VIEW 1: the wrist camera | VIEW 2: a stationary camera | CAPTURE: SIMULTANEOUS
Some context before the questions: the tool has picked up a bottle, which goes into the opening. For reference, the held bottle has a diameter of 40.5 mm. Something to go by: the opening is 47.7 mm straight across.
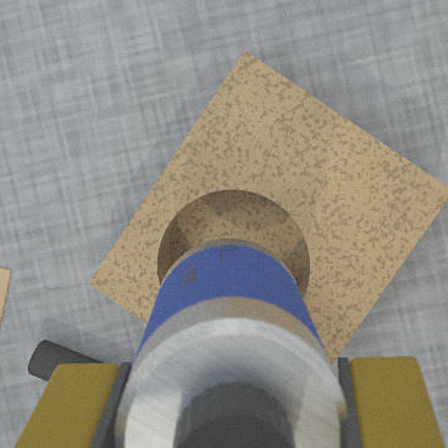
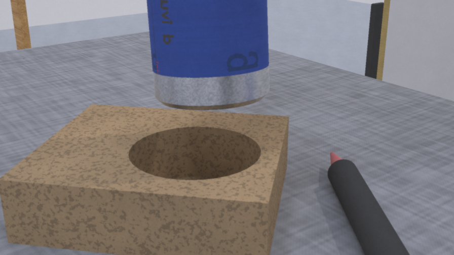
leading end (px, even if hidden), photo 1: (228, 308)
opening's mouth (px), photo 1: (233, 266)
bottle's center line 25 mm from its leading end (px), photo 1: (229, 339)
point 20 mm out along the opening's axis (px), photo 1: (226, 283)
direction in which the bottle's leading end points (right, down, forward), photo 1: [-0.05, -0.02, 1.00]
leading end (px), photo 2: (212, 97)
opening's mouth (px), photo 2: (195, 150)
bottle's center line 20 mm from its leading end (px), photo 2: (209, 41)
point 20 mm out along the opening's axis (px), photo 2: (193, 98)
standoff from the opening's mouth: 19.2 mm
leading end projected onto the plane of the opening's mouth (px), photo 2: (213, 147)
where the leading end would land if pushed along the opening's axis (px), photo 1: (234, 289)

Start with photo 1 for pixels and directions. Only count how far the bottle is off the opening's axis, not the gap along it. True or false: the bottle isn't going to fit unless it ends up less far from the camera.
True

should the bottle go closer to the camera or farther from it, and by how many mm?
closer to the camera, 6.8 mm

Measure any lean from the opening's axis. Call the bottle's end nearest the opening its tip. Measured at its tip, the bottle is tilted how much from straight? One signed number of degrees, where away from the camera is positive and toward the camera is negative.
+2°

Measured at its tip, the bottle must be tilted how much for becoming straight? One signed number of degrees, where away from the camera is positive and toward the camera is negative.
-2°

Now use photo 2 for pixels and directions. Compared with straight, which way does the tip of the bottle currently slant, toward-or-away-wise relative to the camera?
Toward the camera
